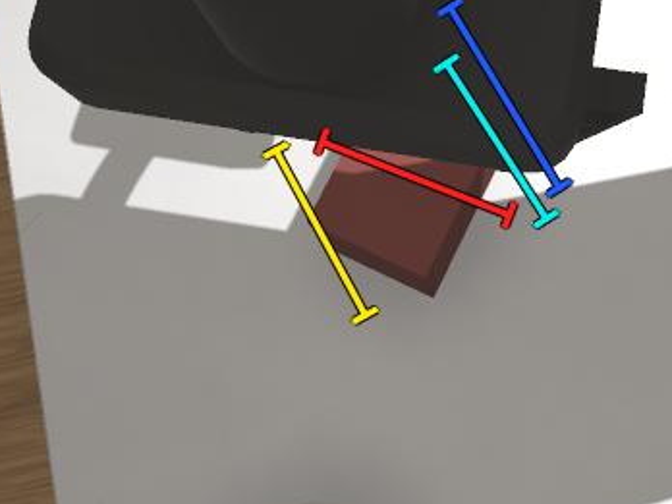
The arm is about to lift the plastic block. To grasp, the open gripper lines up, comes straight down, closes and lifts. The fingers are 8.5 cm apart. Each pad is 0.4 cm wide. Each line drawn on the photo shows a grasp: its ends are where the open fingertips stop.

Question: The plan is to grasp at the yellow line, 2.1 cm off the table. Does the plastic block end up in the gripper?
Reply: No.
